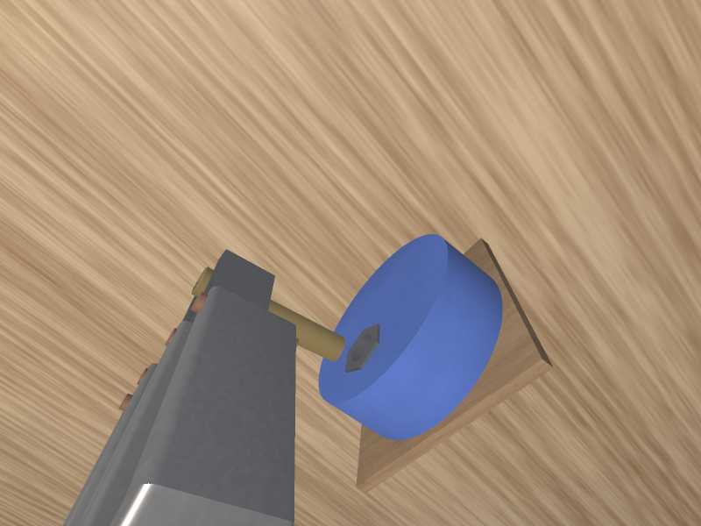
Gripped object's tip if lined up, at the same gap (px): (340, 332)
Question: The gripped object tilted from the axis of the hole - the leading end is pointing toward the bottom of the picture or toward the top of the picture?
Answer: Up
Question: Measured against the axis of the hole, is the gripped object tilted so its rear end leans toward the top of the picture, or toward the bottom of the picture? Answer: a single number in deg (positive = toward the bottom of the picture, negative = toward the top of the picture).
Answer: 6.4
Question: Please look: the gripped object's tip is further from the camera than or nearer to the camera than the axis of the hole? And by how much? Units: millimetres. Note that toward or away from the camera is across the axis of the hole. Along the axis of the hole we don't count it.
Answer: Nearer, 7.9 mm
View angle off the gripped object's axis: 63.5°
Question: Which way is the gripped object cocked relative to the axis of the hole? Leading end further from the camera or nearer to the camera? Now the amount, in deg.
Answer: Further, 8.5°
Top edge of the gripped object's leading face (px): (343, 336)
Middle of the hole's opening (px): (361, 347)
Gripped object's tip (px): (337, 348)
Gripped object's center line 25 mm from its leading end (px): (278, 319)
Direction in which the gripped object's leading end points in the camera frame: [0.79, 0.48, 0.38]
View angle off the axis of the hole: 68.9°
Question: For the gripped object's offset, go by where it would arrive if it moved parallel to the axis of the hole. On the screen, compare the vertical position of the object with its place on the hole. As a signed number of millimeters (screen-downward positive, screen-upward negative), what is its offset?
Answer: +5.6 mm
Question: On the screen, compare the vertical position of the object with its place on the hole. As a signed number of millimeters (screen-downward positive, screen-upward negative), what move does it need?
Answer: -5.6 mm
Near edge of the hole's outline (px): (366, 350)
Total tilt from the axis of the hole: 10.7°
